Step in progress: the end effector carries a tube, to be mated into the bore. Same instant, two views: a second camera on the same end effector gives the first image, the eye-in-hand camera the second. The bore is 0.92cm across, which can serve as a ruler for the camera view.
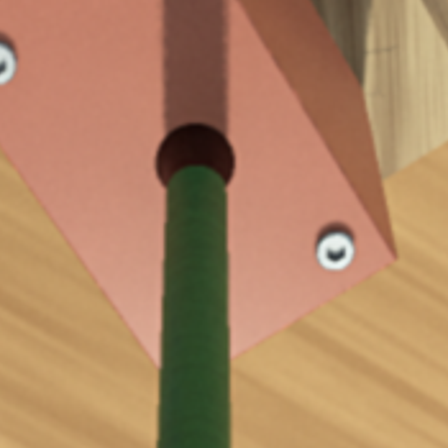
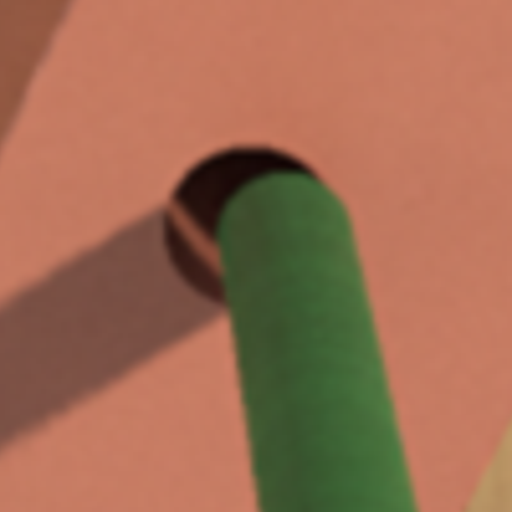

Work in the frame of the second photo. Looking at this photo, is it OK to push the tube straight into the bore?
No. Shift the tube 1.8 mm left and 0.9 mm farther from the camera. Then guide it straight in.
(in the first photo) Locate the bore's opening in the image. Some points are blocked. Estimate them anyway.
(195, 163)
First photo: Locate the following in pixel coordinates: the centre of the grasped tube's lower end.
(196, 196)
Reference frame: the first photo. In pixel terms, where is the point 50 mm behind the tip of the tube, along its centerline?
(194, 408)
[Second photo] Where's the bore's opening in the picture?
(250, 227)
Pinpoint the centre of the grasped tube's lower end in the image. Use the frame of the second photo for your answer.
(285, 237)
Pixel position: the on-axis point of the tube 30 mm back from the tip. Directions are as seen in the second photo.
(329, 466)
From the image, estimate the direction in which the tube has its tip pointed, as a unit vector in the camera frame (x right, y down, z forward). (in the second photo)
[-0.13, -0.38, 0.92]
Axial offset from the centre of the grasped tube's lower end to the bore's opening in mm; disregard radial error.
4.7 mm
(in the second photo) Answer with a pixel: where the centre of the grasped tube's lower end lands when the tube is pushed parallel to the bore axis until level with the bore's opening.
(282, 207)
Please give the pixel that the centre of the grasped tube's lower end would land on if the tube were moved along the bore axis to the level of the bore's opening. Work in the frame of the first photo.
(195, 180)
